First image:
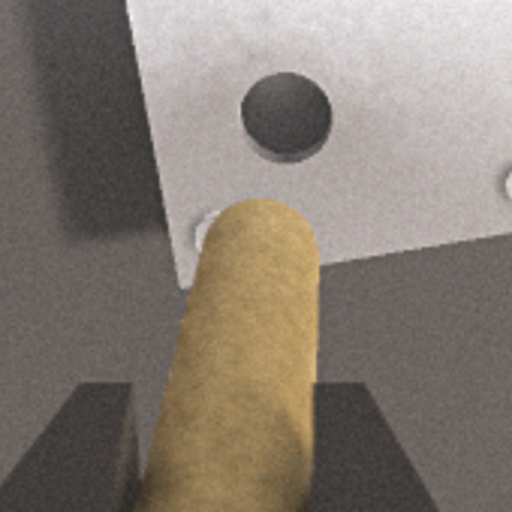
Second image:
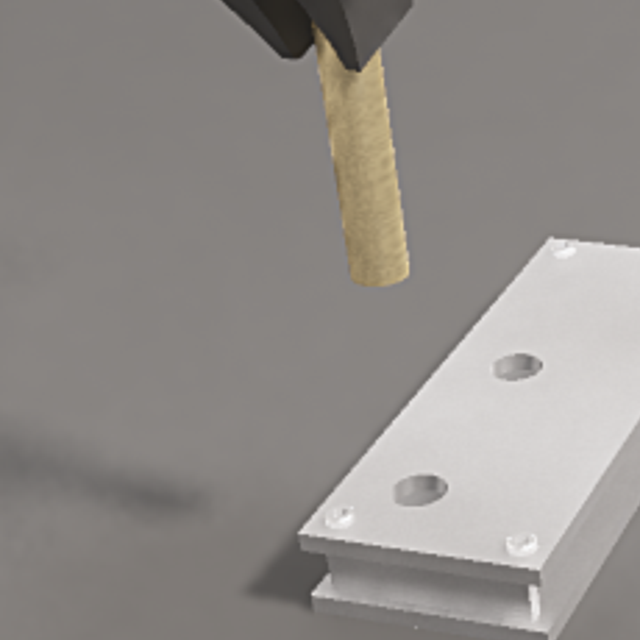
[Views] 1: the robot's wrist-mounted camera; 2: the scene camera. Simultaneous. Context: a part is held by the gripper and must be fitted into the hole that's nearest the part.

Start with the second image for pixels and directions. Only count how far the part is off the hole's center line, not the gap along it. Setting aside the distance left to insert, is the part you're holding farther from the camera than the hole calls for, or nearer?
Farther

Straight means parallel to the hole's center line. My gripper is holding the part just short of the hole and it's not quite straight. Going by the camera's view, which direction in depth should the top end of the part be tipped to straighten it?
Toward the camera

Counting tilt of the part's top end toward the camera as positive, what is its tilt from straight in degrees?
-2°
